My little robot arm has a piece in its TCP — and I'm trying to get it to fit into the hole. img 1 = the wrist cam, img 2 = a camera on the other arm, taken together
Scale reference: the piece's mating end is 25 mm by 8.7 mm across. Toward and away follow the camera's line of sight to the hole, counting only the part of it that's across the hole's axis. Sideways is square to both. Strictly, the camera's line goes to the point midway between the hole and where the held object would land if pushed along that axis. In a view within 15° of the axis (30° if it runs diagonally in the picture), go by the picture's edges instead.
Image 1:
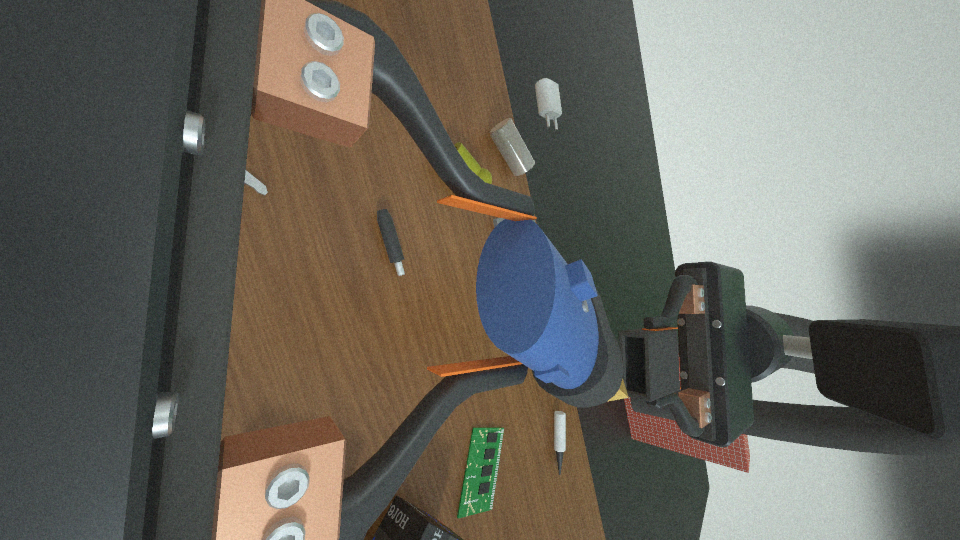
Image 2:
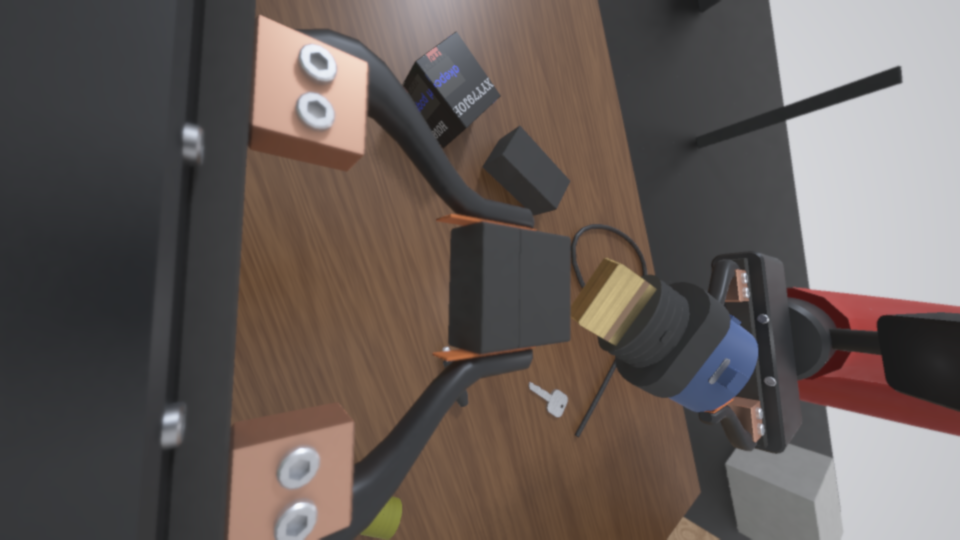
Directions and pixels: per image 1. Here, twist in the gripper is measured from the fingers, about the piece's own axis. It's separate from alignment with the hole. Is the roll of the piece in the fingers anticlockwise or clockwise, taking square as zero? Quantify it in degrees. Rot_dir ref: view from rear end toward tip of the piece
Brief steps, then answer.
Across its tip, its midline runs from (600, 372) to (619, 367)
Square in the fingers, that would run from (600, 368) to (619, 372)
So it's rolled about 26° anticlockwise
Answer: 26 deg anticlockwise
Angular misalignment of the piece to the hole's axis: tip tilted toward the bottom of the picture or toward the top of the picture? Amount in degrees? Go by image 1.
19 deg down
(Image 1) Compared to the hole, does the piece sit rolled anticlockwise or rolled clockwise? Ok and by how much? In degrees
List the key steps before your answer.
Across its tip, its midline runs from (600, 372) to (619, 367)
Matched to the hole, that would run from (600, 368) to (619, 372)
So it's rolled about 25° anticlockwise
Answer: 25 deg anticlockwise
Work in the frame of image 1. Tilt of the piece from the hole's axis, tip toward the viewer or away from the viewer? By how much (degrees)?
21 deg away
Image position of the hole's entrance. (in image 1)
(633, 364)
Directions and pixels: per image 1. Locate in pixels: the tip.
(609, 370)
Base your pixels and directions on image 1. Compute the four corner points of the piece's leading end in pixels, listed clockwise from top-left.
(593, 346), (611, 342), (628, 396), (607, 400)
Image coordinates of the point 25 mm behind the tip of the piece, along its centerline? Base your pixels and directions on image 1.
(589, 350)
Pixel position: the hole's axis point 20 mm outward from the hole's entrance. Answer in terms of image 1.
(611, 369)
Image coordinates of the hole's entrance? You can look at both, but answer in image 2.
(551, 288)
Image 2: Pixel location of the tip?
(591, 289)
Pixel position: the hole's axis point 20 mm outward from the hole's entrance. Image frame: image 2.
(588, 289)
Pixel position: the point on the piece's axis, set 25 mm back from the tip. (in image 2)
(635, 318)
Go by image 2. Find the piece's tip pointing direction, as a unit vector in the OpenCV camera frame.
[-0.81, -0.46, -0.36]
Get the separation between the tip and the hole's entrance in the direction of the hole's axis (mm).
21.5
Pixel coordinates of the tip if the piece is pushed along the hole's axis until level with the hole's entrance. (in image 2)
(551, 288)
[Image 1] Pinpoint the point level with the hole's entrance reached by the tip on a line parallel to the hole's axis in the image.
(634, 364)
